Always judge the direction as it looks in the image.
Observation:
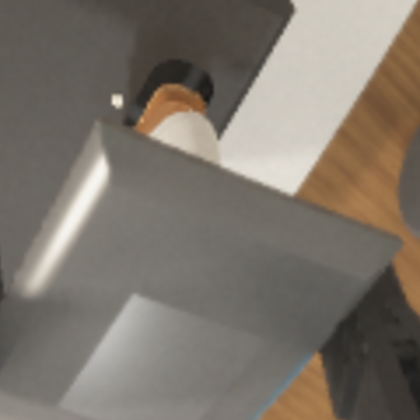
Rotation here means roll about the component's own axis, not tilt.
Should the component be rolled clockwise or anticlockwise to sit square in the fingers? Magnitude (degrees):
Anticlockwise, 26 degrees

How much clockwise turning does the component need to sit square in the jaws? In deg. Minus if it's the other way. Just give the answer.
-26
